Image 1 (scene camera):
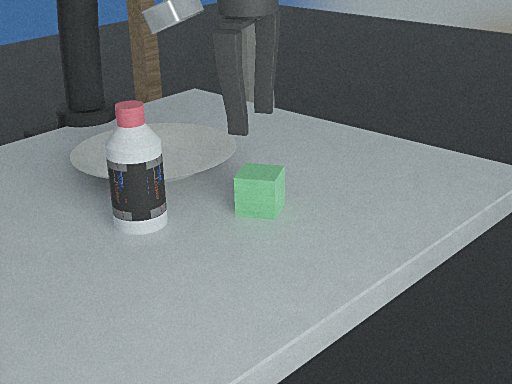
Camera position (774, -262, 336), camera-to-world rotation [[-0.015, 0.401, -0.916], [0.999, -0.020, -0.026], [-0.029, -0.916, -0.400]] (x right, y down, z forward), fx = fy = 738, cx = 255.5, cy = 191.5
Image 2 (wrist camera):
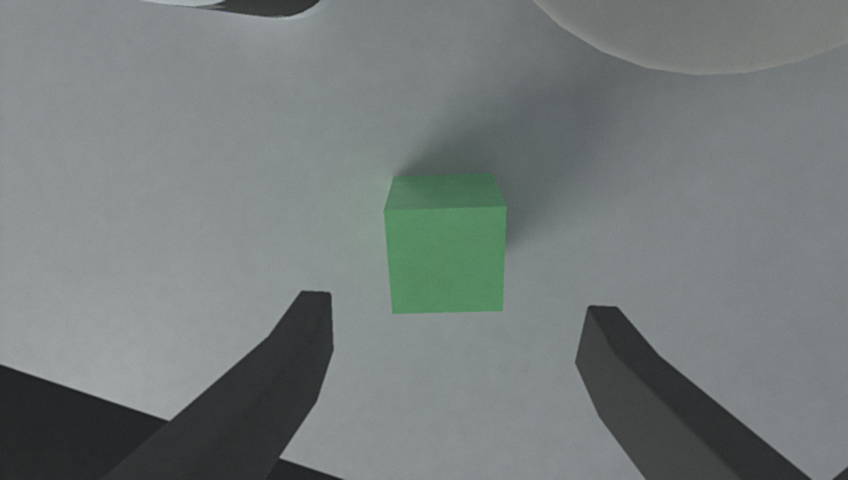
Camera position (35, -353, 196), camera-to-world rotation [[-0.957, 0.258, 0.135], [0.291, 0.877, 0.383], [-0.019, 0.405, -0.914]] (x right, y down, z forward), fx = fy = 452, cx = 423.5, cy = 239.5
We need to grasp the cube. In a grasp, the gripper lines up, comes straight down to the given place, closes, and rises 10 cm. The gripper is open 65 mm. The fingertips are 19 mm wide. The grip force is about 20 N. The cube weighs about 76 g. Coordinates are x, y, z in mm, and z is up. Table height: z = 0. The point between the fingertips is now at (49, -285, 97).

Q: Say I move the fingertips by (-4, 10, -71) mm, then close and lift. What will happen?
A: It's held firmly, and lifts cleanly.

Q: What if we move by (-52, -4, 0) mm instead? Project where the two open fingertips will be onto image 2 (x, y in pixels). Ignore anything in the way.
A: (525, 259) and (792, 273)

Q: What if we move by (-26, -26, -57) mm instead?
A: (408, 150) and (595, 159)
